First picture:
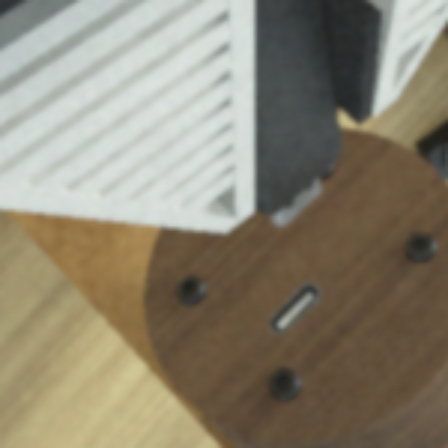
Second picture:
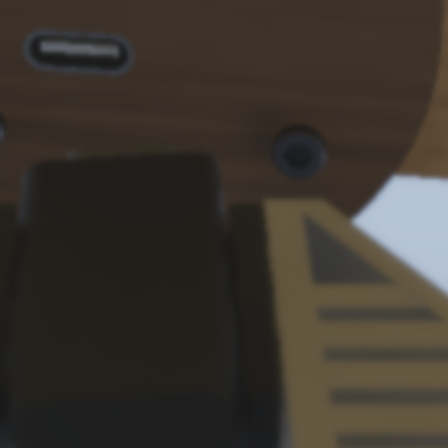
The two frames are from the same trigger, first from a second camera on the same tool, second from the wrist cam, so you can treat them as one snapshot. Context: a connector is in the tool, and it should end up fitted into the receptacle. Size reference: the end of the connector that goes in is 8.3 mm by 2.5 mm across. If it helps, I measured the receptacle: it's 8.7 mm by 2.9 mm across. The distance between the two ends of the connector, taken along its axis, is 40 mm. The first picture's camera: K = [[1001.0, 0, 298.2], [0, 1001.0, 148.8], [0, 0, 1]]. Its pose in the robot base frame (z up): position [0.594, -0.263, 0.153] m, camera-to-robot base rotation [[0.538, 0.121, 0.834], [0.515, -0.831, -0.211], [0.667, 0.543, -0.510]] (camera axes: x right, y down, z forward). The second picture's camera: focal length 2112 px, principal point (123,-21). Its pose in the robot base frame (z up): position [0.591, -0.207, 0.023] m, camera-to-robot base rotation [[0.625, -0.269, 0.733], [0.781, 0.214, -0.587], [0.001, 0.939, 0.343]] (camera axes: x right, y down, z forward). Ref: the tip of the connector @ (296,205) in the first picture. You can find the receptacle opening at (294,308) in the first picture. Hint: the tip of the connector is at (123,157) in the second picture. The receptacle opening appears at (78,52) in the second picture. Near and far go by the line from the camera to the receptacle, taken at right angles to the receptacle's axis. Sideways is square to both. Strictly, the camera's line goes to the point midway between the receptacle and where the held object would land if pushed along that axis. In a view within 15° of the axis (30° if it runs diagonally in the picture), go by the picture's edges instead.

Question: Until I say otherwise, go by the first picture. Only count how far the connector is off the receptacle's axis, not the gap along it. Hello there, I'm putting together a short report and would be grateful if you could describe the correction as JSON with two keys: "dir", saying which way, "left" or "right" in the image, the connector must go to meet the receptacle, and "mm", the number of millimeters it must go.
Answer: {"dir": "left", "mm": 7.1}
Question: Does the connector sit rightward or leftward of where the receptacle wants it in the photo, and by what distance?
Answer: Rightward, 7.1 mm
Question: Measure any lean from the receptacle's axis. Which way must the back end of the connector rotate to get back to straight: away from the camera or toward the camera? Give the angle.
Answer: Toward the camera, 4°
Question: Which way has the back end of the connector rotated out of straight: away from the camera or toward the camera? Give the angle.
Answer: Away from the camera, 4°
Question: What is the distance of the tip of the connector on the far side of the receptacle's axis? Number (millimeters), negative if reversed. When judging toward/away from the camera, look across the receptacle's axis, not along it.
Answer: 2.6
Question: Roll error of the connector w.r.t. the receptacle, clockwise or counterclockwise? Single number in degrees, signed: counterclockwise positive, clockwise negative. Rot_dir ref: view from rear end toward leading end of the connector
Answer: 4
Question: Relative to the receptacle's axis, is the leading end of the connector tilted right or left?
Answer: left
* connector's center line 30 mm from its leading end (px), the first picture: (265,43)
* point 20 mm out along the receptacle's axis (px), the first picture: (258,251)
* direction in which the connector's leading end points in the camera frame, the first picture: [0.11, 0.62, 0.78]
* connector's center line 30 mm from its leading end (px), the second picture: (123,358)
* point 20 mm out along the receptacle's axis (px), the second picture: (27,149)
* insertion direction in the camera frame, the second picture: [0.18, -0.34, 0.92]
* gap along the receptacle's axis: 21.1 mm
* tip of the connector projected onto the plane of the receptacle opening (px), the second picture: (167,53)
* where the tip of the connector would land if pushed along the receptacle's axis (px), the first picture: (328,270)
